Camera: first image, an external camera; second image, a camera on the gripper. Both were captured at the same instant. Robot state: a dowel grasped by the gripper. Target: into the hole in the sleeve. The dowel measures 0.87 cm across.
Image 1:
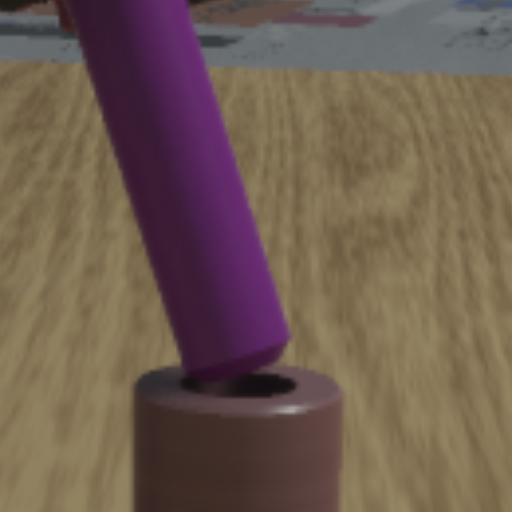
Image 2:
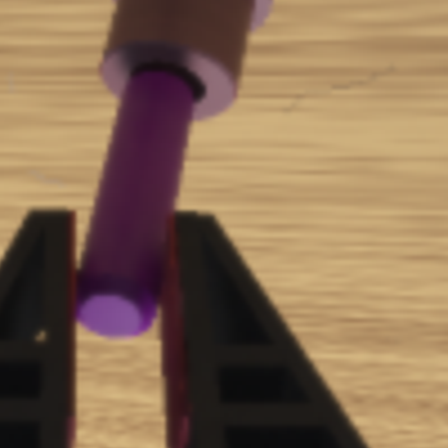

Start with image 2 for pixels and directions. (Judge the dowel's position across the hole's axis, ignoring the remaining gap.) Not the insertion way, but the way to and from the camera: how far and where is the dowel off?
0.7 mm too far from the camera
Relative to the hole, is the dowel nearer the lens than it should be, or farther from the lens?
Farther
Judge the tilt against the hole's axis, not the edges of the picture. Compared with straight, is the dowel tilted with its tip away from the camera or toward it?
It's tilted with its tip away from the camera.
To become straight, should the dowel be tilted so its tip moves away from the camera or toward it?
It should be tilted so its tip moves toward the camera.
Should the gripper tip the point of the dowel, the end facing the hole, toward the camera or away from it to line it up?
Toward the camera
